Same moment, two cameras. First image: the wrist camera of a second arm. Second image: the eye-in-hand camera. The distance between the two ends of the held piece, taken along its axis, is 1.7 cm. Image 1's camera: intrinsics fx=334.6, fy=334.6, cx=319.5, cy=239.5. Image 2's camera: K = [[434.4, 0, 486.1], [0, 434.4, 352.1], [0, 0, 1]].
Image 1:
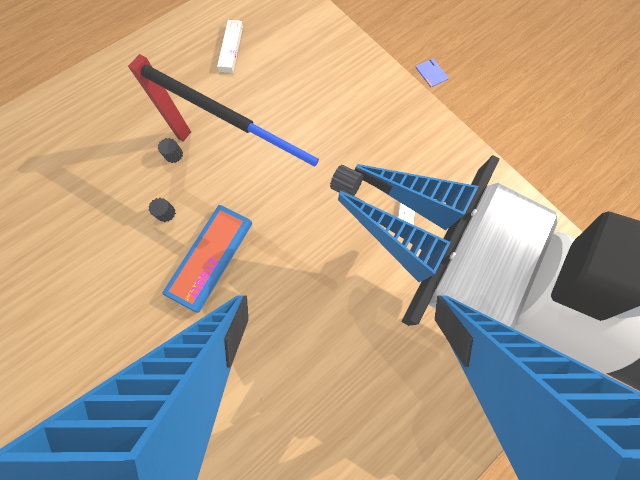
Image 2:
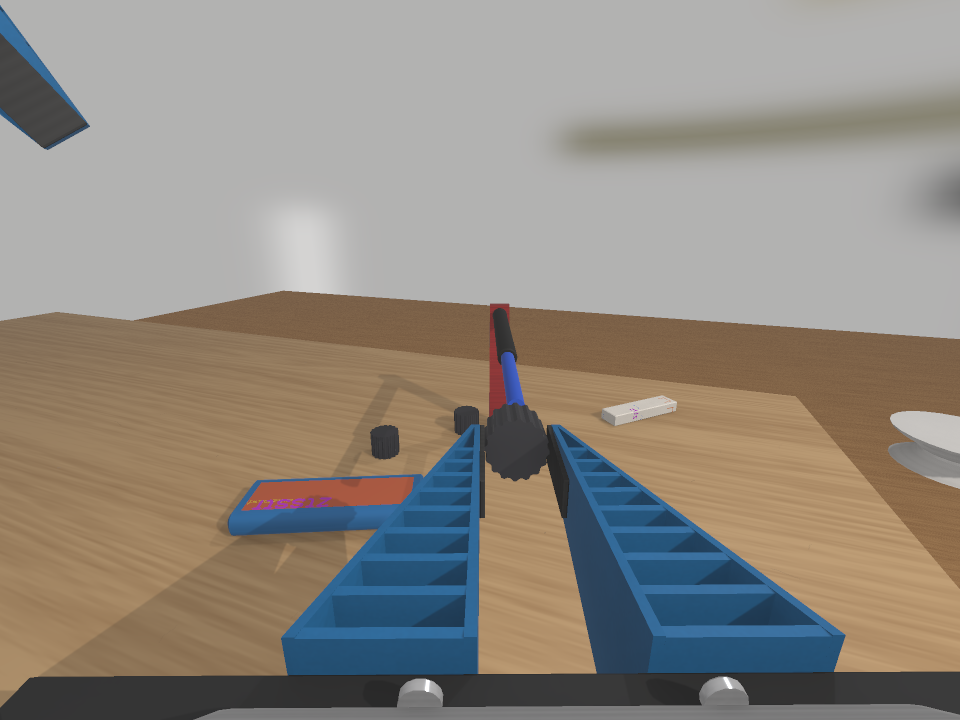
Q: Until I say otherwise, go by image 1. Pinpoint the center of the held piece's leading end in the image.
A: [336, 176]

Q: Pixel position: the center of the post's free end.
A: [316, 162]

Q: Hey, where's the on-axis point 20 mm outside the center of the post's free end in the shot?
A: [340, 175]

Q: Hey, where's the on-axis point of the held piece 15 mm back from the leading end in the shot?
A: [354, 185]

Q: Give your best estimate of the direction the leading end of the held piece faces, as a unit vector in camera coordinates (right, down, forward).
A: [-0.85, -0.46, 0.25]

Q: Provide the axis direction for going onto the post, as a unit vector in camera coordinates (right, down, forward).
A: [-0.86, -0.49, 0.13]

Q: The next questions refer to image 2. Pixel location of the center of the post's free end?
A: [516, 407]

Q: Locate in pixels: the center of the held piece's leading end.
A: [513, 430]

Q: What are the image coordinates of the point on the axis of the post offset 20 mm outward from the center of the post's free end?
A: [520, 432]

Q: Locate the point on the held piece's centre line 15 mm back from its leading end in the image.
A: [516, 448]

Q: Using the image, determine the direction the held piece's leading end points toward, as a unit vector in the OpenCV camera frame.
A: [0.00, -0.18, 0.98]

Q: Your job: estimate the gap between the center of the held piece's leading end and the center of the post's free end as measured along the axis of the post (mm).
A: 18.2 mm

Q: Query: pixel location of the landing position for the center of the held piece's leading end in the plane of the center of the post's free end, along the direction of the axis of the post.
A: [510, 407]

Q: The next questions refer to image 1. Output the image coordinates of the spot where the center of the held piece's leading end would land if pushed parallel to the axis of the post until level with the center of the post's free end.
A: [315, 165]

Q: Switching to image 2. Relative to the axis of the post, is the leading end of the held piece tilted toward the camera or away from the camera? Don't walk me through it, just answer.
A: Away

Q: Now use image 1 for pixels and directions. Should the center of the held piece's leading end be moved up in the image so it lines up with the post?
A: Yes

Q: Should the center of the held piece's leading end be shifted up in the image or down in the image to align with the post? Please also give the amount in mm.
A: Up, 2.0 mm
